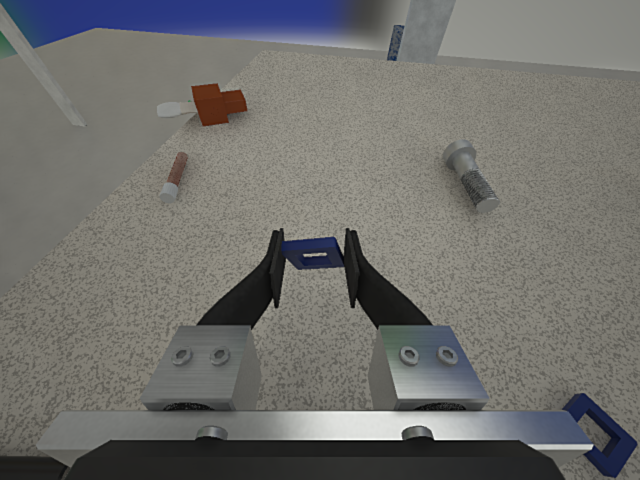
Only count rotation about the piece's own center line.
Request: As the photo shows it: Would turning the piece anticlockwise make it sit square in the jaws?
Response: no
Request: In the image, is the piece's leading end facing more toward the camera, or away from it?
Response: away
